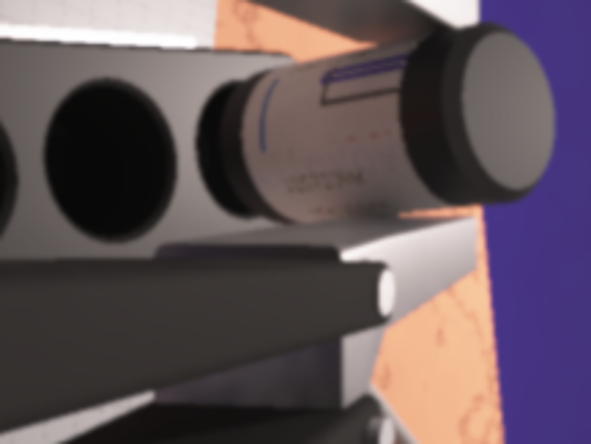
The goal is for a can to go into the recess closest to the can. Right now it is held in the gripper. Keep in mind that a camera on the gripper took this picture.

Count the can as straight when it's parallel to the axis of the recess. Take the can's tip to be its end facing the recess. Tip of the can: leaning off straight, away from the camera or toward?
Away
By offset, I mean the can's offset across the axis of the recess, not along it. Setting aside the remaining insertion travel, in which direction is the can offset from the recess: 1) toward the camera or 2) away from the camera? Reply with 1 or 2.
2
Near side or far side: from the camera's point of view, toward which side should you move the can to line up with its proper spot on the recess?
Near side
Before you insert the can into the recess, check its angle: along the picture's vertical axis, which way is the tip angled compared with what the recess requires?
Down
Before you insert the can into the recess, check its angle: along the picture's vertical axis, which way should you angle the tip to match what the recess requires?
Up
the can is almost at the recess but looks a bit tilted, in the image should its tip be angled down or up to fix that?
its tip should be angled up.
